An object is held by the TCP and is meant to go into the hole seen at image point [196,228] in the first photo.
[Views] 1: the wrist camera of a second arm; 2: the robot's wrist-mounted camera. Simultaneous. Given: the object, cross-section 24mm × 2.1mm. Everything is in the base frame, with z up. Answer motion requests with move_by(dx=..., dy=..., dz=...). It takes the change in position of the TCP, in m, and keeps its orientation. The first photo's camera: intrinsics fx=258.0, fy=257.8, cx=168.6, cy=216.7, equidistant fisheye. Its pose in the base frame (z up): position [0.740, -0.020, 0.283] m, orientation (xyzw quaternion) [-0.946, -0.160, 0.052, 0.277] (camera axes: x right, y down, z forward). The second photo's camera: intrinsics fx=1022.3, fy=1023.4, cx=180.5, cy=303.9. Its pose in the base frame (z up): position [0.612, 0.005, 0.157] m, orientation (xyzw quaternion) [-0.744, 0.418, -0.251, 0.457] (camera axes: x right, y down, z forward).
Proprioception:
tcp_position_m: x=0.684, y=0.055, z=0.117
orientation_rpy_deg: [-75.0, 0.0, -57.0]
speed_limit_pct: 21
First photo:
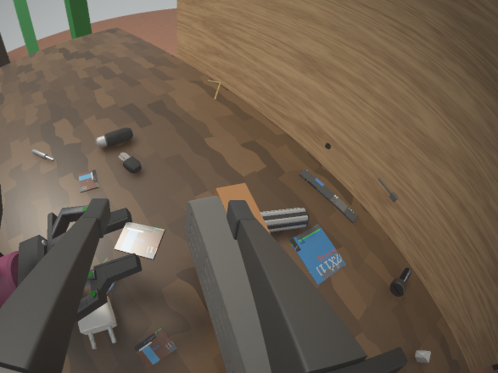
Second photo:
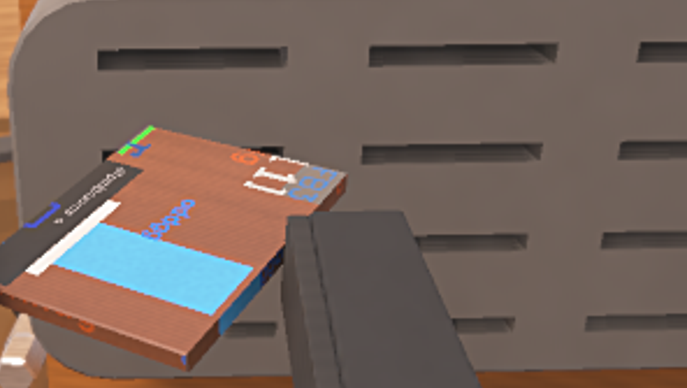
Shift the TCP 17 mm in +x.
move_by(dx=0.017, dy=0.000, dz=0.000)
